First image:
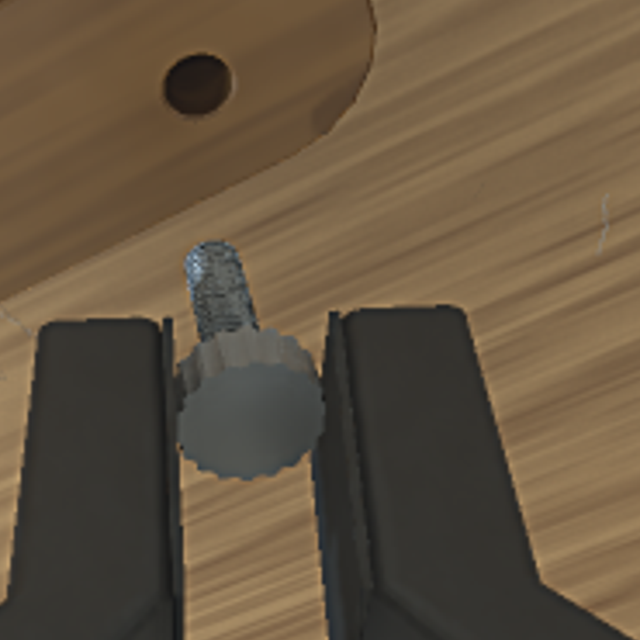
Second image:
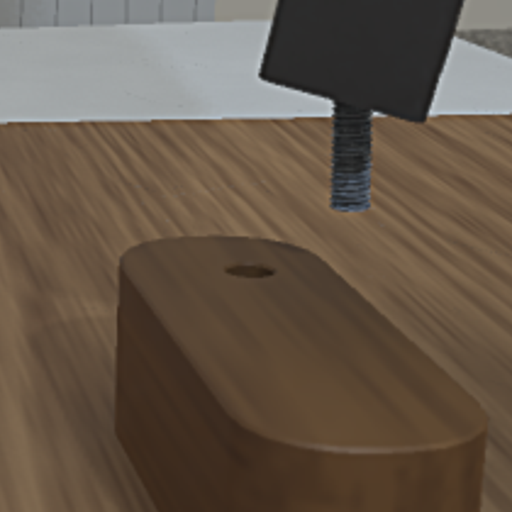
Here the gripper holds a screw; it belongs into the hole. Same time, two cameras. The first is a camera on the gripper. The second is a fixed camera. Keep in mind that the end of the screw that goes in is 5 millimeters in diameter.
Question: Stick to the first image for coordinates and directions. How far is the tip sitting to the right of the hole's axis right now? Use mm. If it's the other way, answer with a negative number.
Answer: -2.4
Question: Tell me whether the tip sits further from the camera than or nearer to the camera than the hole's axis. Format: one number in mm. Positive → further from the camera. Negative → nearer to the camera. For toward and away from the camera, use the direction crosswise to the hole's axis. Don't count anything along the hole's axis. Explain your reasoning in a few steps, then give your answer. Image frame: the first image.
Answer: The first image: tip at (211, 262), hole at (198, 87)
The second image: tip at (349, 207), hole at (249, 269)
Let g be the gap along the axis, d the offset away from the first image's camera, and s the offset to the right in the first image
s ≈ -2.4 mm
In the first image it looks 14.5 mm out along the axis: 0.51 g + 0.86 d + 0.01 s = 14.5
In the second image it looks 8.2 mm out along the axis: 0.96 g + 0.01 d + 0.29 s = 8.2
Solving: g = 9.1 mm, d = 11.5 mm
Final answer: +11.5
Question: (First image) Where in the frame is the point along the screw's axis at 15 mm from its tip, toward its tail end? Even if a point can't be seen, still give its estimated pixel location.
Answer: (237, 367)
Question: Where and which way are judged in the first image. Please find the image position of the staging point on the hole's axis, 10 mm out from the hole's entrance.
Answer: (214, 150)
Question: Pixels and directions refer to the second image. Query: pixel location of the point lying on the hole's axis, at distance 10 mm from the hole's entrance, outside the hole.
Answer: (253, 192)
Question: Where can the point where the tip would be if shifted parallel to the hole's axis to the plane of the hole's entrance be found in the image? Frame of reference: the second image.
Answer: (345, 279)
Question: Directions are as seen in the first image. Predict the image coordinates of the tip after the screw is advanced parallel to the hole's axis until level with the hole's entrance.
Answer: (198, 203)
